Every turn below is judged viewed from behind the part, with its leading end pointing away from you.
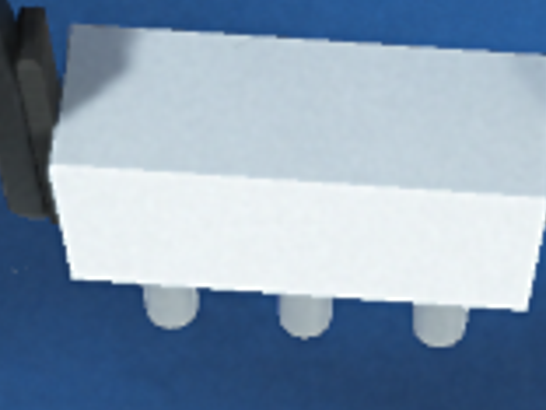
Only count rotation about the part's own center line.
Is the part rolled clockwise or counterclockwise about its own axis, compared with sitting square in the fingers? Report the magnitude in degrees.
Clockwise, 5°
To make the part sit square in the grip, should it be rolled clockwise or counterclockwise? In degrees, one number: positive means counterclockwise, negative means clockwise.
5
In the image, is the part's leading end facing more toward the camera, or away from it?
Away
